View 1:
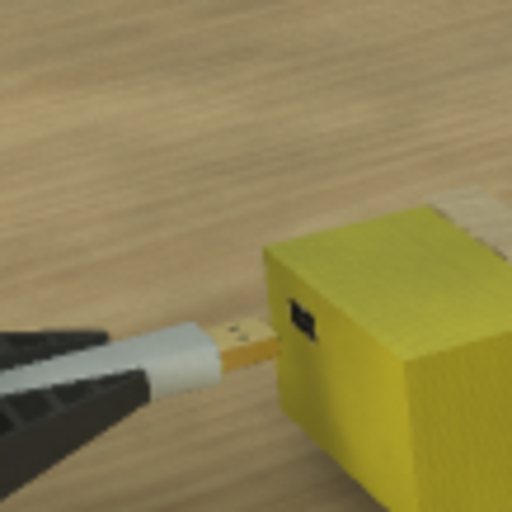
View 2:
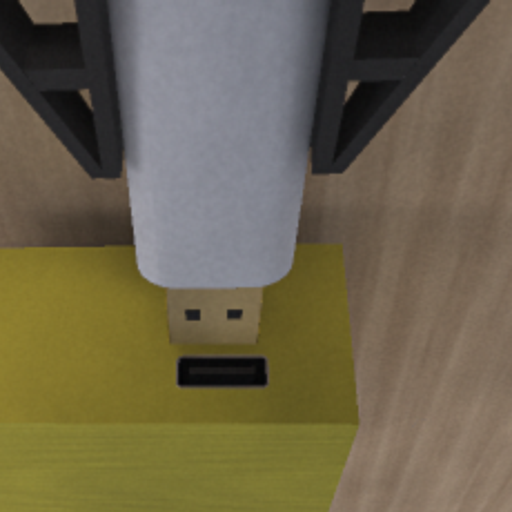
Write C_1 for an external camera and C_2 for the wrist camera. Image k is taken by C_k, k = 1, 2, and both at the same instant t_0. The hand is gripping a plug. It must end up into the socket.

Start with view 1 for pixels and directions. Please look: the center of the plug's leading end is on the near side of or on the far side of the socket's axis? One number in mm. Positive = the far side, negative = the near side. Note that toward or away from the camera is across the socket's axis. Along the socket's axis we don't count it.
-1.0
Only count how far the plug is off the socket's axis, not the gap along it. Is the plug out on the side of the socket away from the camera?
No
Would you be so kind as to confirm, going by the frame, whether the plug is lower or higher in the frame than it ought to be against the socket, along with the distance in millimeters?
Lower, 1.2 mm
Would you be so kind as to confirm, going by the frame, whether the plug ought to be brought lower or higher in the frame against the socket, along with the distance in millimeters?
Higher, 1.2 mm
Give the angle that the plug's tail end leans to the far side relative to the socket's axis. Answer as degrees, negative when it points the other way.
0
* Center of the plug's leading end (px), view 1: (268, 335)
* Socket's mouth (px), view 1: (302, 320)
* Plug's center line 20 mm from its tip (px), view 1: (165, 363)
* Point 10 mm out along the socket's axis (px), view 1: (252, 333)
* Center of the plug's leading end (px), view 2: (213, 332)
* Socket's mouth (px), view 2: (222, 371)
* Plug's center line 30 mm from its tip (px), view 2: (216, 115)
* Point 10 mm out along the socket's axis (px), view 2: (223, 323)
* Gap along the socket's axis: 7.4 mm
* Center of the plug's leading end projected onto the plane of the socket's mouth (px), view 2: (212, 367)
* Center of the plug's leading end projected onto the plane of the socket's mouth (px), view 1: (305, 325)
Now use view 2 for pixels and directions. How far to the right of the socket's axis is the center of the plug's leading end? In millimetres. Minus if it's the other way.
-1.4
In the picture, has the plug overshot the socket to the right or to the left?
It has overshot to the left.
